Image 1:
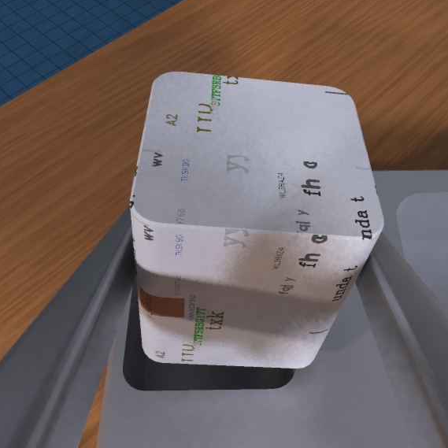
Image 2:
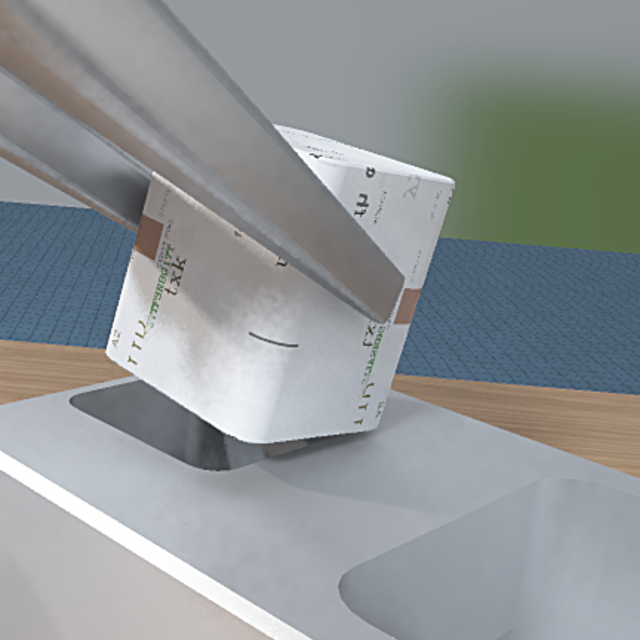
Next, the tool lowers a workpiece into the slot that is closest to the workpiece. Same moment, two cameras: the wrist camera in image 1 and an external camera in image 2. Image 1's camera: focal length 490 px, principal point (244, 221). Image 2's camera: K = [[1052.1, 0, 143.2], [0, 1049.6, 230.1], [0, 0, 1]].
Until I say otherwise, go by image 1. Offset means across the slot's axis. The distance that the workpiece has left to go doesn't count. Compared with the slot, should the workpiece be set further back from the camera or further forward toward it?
Further forward
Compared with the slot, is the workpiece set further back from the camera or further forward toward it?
Further back
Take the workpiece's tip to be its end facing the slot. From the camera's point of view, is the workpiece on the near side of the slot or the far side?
The far side.
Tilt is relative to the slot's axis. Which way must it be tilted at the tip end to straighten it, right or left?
right
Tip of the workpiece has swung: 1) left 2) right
1
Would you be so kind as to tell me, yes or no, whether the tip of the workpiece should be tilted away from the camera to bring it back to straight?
Yes
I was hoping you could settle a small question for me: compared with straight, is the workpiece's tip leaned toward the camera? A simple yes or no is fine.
Yes
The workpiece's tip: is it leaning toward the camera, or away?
toward
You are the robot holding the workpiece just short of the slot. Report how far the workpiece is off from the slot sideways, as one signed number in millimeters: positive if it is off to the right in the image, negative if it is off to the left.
+6.6 mm
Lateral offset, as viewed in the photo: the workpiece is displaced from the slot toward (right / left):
Right
